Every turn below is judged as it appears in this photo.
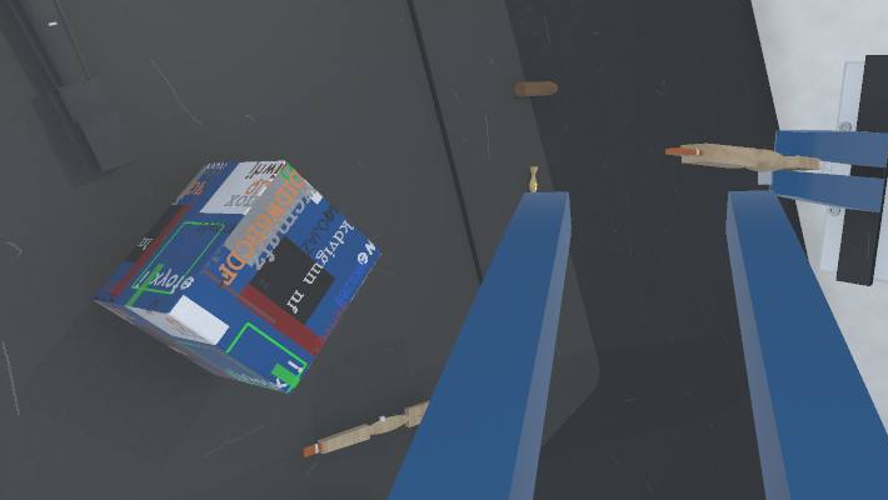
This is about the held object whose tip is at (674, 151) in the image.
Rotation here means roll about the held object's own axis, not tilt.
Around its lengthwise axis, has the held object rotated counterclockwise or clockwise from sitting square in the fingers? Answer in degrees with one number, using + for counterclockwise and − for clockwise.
8
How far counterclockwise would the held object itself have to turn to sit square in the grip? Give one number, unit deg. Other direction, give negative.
-8
